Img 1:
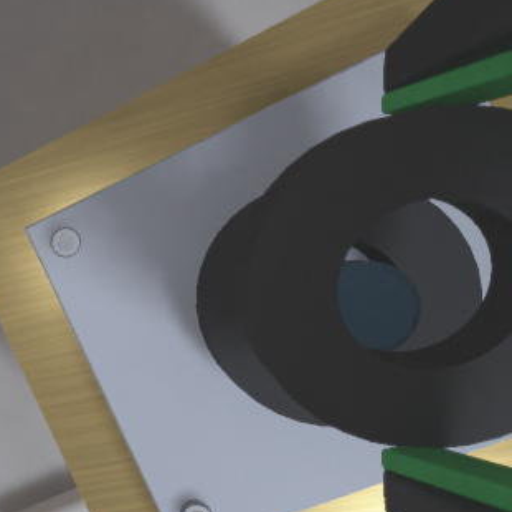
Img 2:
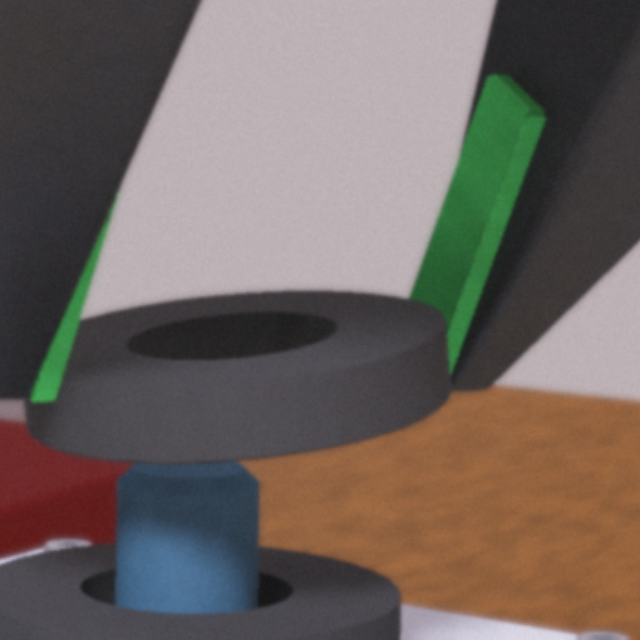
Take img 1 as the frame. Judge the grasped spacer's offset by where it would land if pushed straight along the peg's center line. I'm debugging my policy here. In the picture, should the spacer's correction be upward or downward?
Downward
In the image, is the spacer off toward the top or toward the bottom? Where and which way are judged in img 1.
Top
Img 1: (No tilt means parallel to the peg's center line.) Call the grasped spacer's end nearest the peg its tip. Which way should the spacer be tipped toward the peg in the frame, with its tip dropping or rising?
dropping
